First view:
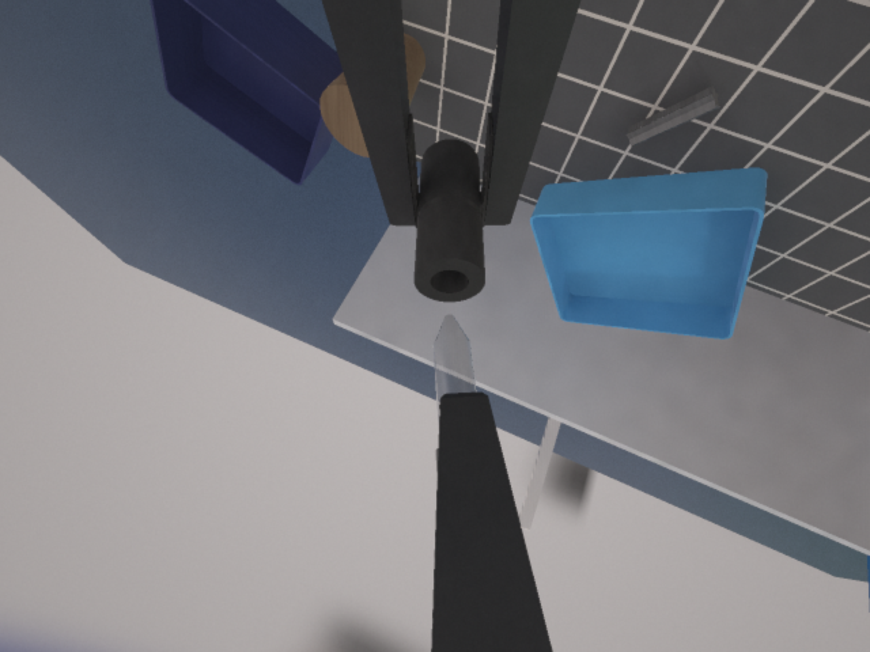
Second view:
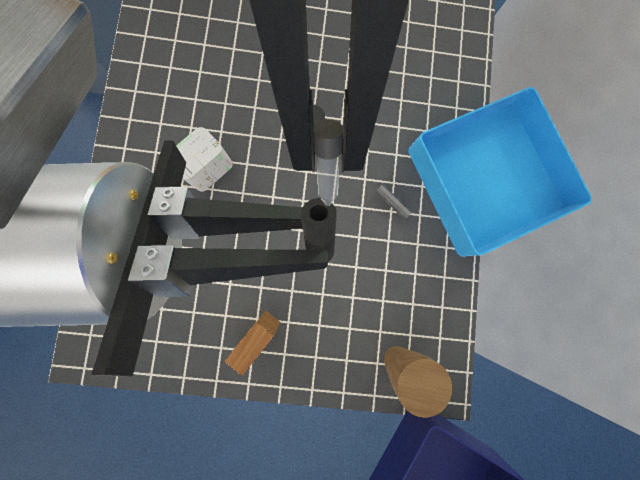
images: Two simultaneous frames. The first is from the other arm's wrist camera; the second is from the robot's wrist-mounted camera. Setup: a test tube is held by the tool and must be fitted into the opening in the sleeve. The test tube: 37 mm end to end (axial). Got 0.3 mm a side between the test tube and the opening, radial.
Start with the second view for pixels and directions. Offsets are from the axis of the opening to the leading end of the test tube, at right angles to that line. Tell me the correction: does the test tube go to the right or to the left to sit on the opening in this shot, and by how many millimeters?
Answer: To the left, 4.1 millimeters

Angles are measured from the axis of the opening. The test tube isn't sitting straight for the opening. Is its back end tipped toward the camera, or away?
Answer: Away

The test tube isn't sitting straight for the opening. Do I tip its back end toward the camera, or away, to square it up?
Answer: Toward
